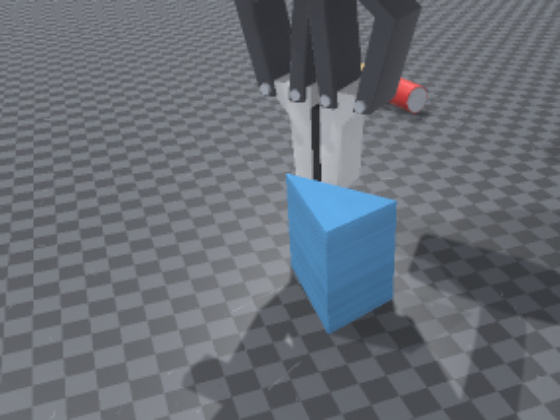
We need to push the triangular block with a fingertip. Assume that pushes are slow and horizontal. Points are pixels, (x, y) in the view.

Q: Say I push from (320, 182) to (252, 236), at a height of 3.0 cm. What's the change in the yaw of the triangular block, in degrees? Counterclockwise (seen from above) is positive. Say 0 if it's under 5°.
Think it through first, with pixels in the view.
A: In the view, it goes mostly left.
The center of mass is at (335, 251). Projected to the push's height, it's at (335, 234).
The push's line passes above the center of mass.
Pushing left, above the center of mass, turns it counterclockwise.
Answer: 64
